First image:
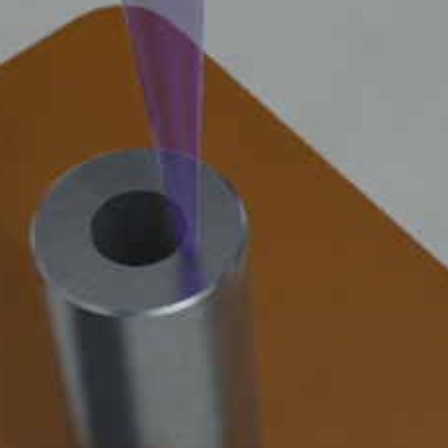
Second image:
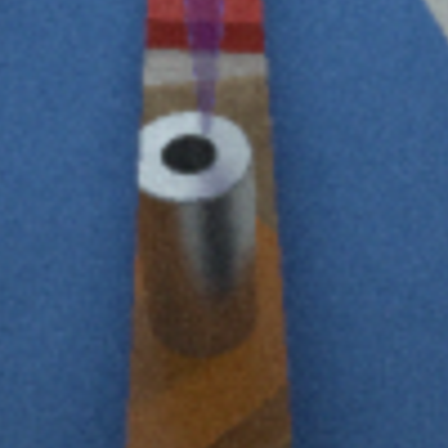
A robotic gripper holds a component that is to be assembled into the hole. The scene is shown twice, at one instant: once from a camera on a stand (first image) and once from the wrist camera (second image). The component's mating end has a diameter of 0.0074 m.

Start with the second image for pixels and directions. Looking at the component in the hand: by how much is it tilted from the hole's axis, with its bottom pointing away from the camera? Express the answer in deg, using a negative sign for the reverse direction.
0
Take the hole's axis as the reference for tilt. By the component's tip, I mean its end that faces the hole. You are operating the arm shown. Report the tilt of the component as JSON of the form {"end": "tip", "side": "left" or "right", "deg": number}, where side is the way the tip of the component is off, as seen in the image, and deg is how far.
{"end": "tip", "side": "left", "deg": 2}
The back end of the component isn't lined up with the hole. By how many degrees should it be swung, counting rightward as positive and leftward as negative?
-2°
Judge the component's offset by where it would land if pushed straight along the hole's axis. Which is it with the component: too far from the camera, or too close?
Too far from the camera, 4.2 mm.
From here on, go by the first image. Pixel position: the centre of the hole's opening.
(138, 228)
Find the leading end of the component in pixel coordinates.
(188, 250)
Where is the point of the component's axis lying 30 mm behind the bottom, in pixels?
(164, 13)
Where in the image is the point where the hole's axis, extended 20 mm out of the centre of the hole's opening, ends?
(119, 68)
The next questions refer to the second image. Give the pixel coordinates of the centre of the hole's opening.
(189, 154)
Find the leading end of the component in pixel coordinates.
(206, 131)
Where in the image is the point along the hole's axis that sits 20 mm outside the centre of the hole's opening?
(180, 60)
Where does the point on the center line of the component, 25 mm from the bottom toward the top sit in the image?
(204, 11)
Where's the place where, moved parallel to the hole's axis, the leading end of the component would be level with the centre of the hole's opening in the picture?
(206, 132)
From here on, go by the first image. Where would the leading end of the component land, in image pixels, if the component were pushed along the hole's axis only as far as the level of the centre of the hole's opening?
(188, 251)
